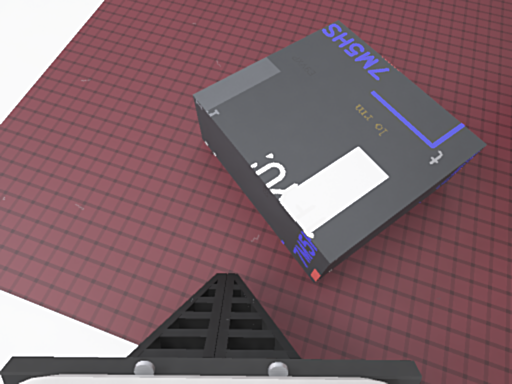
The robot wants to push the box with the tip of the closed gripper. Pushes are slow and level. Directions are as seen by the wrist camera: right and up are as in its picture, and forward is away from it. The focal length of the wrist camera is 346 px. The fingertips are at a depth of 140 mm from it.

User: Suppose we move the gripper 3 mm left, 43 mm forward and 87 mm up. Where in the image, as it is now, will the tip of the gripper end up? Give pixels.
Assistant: [228, 98]

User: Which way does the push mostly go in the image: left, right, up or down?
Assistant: up

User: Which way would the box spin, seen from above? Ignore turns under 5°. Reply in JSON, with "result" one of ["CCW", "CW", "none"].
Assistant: {"result": "CW"}

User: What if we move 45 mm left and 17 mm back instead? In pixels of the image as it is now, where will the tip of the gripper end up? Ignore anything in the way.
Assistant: [96, 297]
